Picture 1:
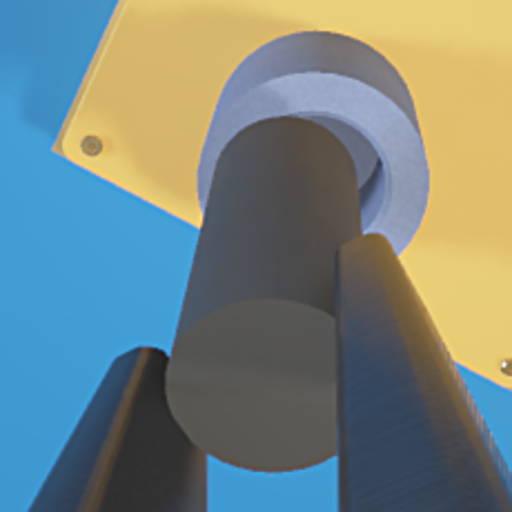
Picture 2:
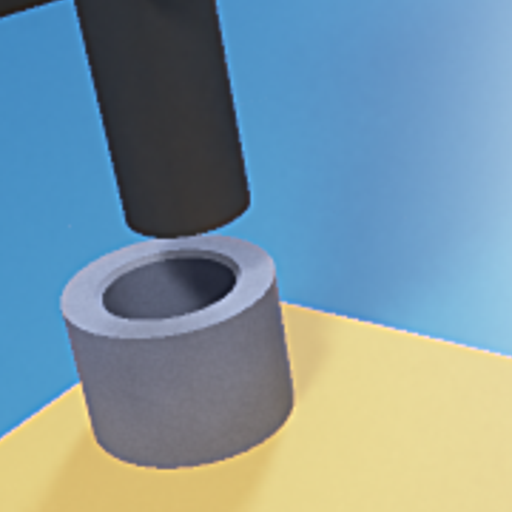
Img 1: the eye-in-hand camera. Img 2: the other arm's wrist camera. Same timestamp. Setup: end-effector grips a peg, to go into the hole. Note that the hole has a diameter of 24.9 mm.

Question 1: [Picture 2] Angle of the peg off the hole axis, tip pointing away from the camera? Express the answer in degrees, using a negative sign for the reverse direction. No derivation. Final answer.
0
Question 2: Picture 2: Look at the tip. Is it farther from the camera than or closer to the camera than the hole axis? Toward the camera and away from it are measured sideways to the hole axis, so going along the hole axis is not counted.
farther
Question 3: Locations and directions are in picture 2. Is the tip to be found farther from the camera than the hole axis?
yes
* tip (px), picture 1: [285, 186]
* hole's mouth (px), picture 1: [312, 188]
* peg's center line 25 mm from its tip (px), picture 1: [279, 259]
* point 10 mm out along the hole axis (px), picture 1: [311, 212]
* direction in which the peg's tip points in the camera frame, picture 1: [0.04, -0.54, 0.84]
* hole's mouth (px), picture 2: [167, 283]
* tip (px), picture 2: [188, 208]
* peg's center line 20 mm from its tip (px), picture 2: [166, 101]
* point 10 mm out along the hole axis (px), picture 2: [157, 233]
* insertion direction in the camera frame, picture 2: [0.12, 0.79, 0.60]
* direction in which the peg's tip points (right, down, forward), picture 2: [0.14, 0.78, 0.61]
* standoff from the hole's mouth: 12.3 mm
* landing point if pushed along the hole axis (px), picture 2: [199, 271]
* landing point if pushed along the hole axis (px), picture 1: [288, 158]
